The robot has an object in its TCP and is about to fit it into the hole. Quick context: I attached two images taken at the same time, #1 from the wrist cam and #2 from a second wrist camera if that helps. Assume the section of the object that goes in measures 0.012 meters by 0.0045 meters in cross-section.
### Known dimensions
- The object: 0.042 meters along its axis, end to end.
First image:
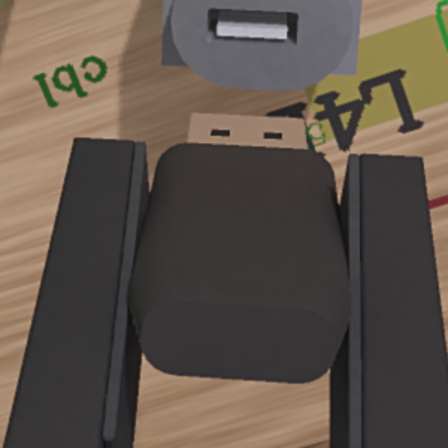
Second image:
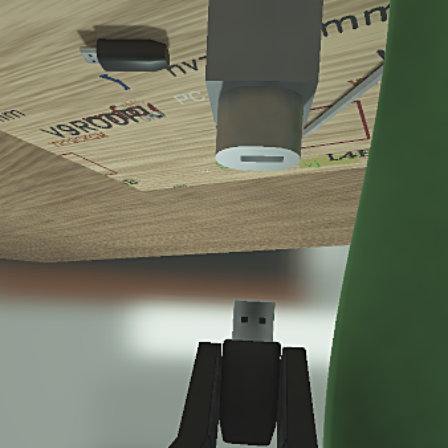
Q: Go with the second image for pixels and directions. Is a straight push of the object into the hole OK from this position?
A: Yes. It's lined up and straight, so slide it straight in.
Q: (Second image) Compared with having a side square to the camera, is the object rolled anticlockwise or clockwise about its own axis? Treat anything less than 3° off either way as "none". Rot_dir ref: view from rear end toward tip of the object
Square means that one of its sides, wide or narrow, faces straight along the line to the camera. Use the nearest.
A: none
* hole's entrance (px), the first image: (252, 27)
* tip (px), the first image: (246, 134)
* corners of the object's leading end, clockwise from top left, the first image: (190, 111), (304, 117), (302, 157), (188, 151)
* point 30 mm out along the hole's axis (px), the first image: (248, 99)
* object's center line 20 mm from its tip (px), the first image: (243, 214)
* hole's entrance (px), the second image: (261, 159)
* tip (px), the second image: (254, 300)
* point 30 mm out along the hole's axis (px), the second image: (256, 262)
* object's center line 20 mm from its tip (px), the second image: (250, 367)
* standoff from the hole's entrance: 41.3 mm
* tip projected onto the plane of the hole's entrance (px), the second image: (261, 159)
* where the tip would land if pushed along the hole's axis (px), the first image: (252, 27)
